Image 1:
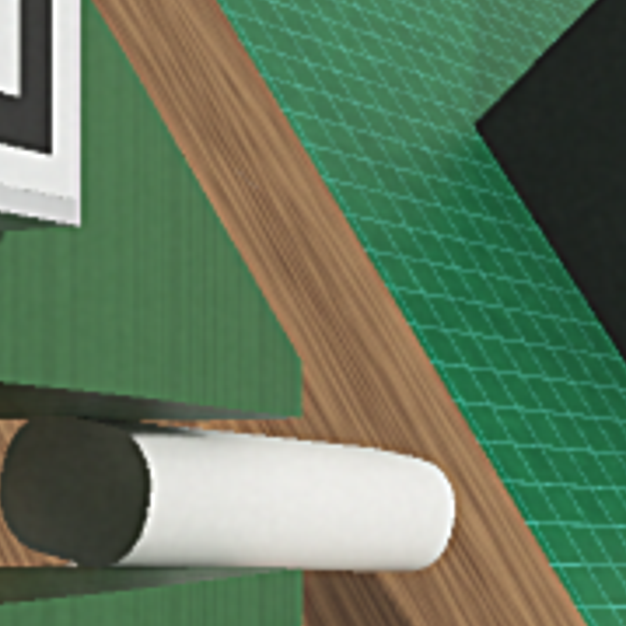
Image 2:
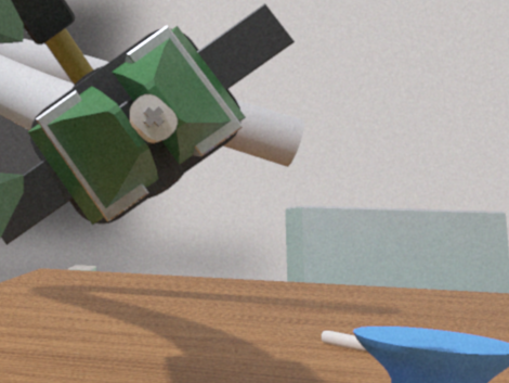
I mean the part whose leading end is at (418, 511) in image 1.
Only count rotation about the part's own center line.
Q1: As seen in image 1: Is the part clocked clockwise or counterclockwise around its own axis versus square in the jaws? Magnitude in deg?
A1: Clockwise, 11.9°
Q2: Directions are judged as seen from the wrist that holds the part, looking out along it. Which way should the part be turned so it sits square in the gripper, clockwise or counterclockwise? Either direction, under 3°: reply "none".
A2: Counterclockwise
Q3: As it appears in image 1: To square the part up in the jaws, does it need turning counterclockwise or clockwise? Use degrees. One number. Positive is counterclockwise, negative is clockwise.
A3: 11.9
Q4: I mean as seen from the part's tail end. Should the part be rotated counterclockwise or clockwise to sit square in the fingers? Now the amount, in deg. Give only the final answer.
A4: Counterclockwise, 11.9°
